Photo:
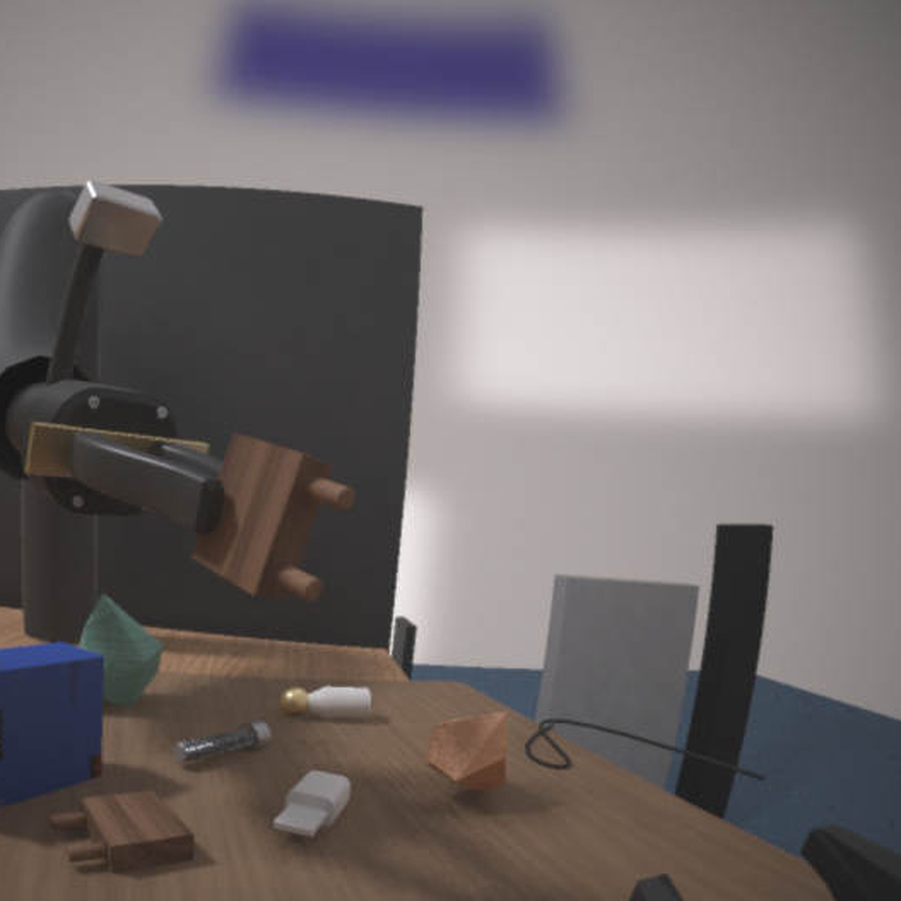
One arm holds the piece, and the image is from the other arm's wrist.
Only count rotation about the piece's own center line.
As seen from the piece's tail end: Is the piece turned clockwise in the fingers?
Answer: no
